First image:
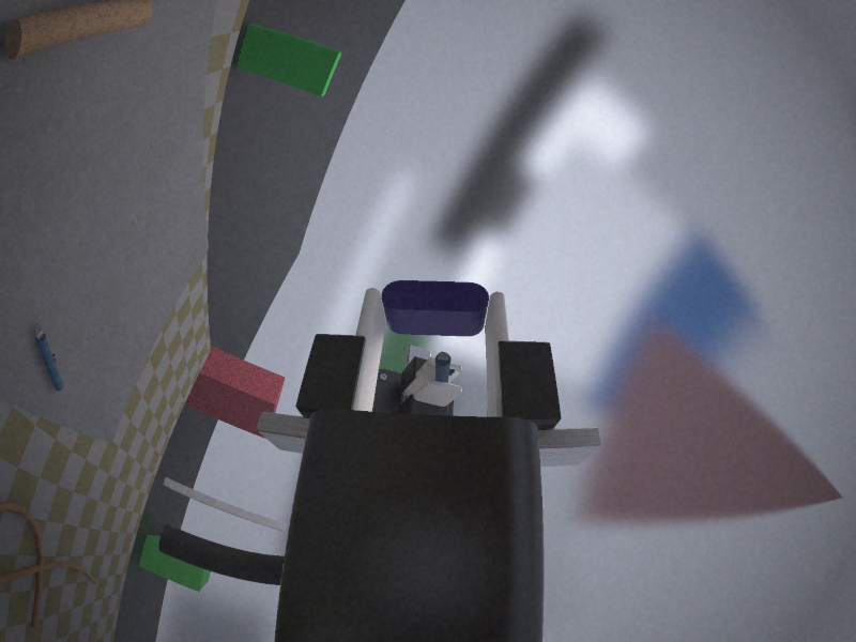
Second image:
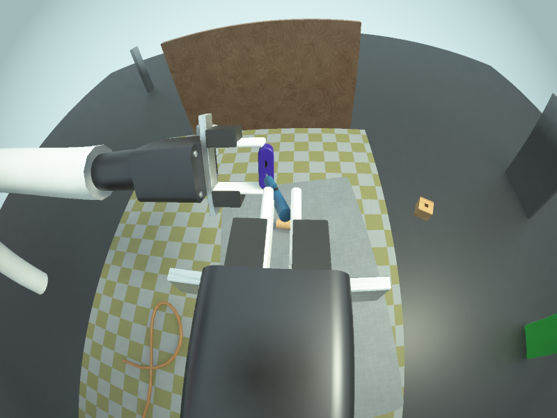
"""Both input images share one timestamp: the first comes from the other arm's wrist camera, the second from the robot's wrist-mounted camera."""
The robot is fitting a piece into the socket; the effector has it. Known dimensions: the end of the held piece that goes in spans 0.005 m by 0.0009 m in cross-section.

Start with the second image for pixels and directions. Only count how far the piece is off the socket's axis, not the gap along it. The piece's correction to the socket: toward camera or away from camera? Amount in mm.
Toward camera, 1.5 mm.
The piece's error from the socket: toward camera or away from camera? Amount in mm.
Away from camera, 1.5 mm.
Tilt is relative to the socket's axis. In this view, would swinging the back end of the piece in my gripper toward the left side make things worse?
No
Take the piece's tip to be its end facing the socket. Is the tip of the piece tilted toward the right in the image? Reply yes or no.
no
